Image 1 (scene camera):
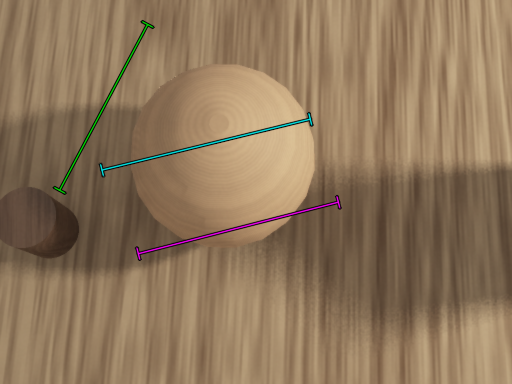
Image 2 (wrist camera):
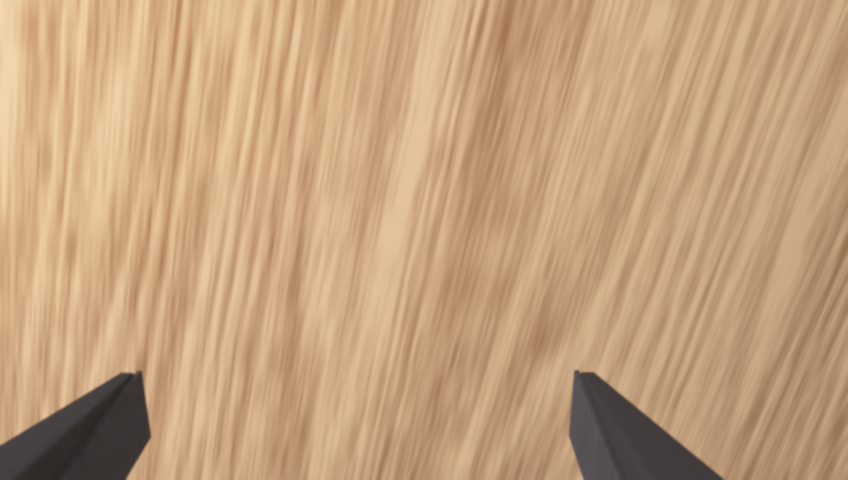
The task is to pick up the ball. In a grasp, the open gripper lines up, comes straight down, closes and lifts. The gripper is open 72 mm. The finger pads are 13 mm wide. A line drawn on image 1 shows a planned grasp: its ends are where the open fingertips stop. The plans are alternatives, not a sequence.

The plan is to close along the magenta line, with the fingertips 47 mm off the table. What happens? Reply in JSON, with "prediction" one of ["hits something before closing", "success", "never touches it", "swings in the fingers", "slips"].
{"prediction": "slips"}

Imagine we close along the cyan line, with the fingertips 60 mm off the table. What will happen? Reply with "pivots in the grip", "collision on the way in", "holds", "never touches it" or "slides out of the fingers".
slides out of the fingers
